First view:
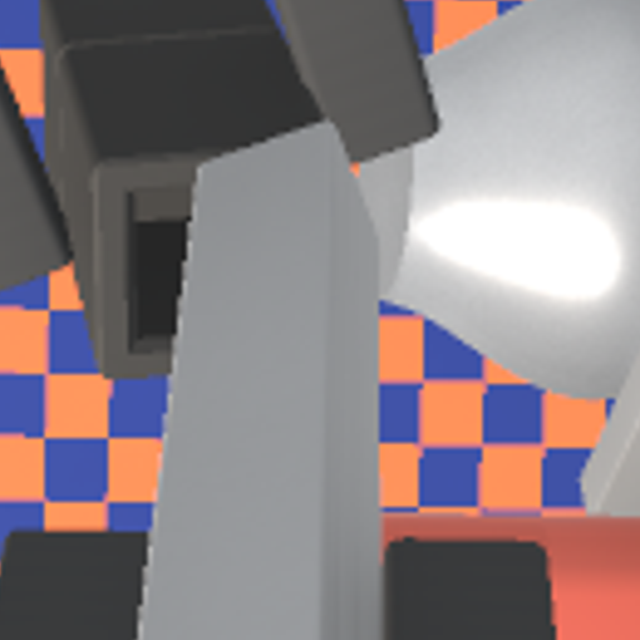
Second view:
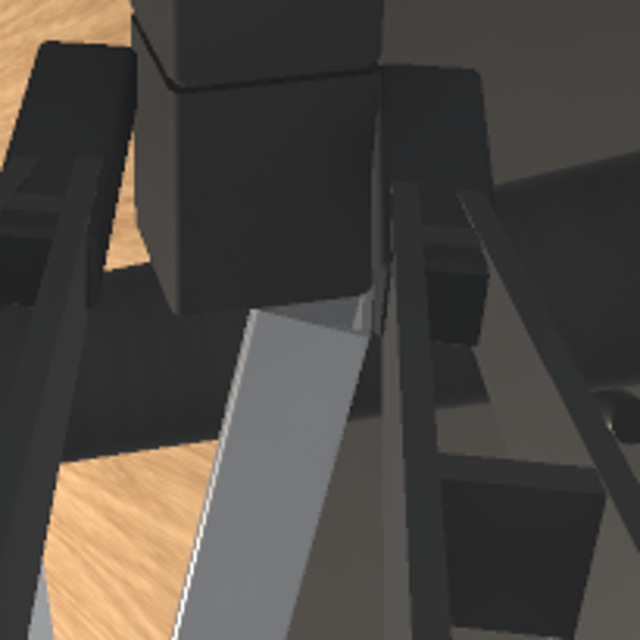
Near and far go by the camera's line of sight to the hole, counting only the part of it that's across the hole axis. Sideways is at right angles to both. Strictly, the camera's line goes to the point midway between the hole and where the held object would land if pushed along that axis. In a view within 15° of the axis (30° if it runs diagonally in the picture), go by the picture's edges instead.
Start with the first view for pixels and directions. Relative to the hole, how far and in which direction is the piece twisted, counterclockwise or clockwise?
It's twisted 21.0° counterclockwise.

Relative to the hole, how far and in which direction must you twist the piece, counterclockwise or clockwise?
Twist it 21.0° clockwise.

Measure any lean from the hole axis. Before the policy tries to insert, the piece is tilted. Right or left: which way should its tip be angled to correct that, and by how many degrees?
Left, 11.2 degrees

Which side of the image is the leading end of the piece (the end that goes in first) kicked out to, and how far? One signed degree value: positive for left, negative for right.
-11.2°

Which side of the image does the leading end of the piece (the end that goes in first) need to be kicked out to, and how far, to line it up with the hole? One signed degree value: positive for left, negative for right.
11.2°

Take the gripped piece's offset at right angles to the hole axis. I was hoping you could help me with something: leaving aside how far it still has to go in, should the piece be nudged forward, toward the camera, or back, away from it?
back

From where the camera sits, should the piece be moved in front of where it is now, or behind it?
behind

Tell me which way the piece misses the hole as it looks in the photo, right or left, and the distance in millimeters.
Right, 6.0 millimeters

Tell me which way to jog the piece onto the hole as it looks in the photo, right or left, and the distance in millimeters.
Left, 6.0 millimeters
